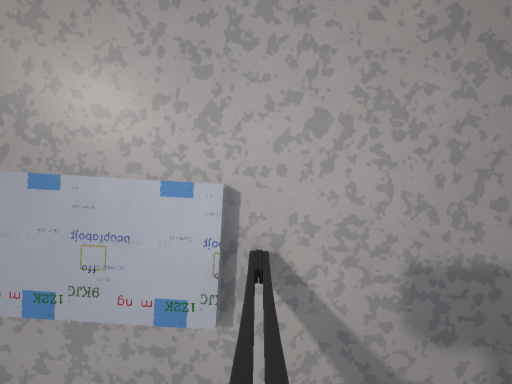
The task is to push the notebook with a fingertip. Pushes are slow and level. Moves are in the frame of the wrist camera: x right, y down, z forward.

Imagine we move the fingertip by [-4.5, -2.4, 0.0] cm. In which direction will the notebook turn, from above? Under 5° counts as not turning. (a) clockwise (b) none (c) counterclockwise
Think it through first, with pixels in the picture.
The push goes from [258, 256] to [187, 218].
In the picture, it goes mostly left.
The center of mass is at [112, 247].
The push's line passes above the center of mass.
Pushing left, above the center of mass, turns it counterclockwise.
Answer: c

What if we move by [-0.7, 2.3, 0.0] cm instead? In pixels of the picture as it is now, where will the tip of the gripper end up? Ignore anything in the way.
[247, 293]

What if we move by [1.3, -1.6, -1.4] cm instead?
[281, 237]
